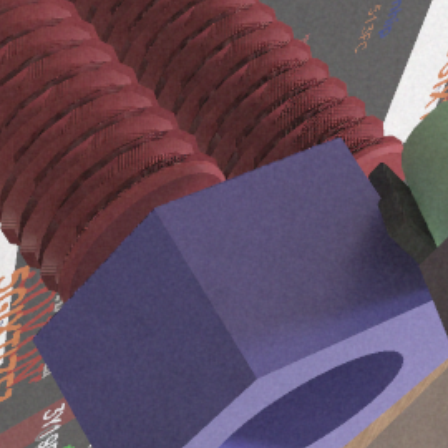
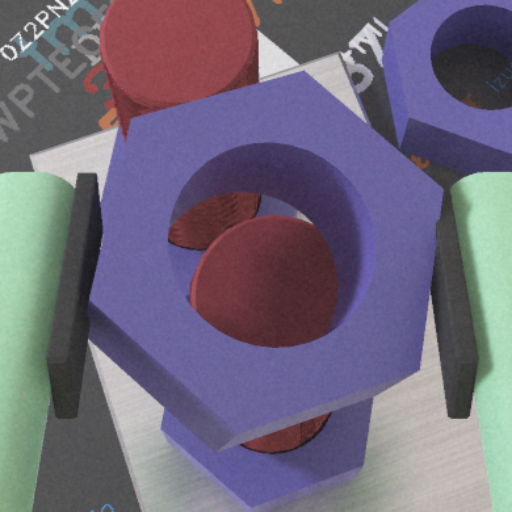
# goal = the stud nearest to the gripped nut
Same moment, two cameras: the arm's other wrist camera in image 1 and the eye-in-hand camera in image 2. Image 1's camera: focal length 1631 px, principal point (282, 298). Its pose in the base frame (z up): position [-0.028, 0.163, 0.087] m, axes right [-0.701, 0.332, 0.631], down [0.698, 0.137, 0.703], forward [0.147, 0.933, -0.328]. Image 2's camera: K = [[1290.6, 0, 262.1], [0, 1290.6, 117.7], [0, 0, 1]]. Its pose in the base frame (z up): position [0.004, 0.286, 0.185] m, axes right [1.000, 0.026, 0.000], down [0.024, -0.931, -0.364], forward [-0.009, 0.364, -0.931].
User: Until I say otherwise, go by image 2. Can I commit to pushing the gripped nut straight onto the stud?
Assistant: No. Tilt the gripped nut's tail end 9° left, pivoting on its leading end. Move the gripped nut 0.4 cm right. Then push it straight on.
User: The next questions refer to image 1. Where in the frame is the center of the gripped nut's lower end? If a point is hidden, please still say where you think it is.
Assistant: (211, 263)
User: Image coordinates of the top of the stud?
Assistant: (148, 244)
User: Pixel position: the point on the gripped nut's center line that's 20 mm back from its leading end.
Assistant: (303, 414)
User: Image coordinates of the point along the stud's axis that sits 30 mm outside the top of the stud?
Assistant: (319, 439)
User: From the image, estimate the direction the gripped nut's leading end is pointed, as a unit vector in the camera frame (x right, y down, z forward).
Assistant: [-0.50, -0.81, 0.31]
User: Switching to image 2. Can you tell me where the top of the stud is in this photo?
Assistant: (275, 295)
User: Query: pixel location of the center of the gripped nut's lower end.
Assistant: (246, 281)
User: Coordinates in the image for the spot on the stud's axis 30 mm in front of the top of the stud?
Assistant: (277, 233)
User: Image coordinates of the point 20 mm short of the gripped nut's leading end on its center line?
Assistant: (272, 243)
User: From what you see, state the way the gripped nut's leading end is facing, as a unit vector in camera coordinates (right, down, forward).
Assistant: [-0.16, 0.34, 0.92]
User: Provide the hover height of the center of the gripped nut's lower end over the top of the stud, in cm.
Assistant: 0.7 cm
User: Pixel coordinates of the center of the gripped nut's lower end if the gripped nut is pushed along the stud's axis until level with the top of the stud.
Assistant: (246, 294)
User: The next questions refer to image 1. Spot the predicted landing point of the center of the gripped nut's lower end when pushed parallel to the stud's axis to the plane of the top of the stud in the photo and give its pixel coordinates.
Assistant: (172, 219)
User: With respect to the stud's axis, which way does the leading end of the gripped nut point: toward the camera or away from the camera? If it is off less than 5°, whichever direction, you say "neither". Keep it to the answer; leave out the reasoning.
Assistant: neither
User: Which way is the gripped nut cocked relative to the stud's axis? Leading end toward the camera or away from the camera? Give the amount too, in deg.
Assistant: toward, 1°
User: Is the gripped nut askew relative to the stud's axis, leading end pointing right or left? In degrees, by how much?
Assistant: right, 9°
